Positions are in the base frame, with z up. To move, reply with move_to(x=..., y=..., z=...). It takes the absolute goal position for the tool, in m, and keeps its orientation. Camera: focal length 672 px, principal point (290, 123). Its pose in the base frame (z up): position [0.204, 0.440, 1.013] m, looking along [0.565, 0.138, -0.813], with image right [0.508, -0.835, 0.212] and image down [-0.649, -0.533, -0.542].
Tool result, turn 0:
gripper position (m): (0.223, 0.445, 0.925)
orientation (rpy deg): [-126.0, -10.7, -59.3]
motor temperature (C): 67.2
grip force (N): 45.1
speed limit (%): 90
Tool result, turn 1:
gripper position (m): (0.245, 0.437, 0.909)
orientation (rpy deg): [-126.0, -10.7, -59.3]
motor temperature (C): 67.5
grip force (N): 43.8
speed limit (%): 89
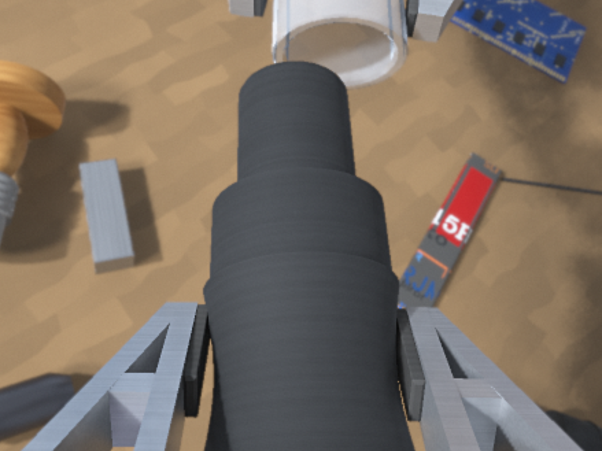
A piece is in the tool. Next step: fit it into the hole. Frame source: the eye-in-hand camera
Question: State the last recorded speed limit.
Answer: 89%

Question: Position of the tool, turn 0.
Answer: (0.223, 0.445, 0.925)
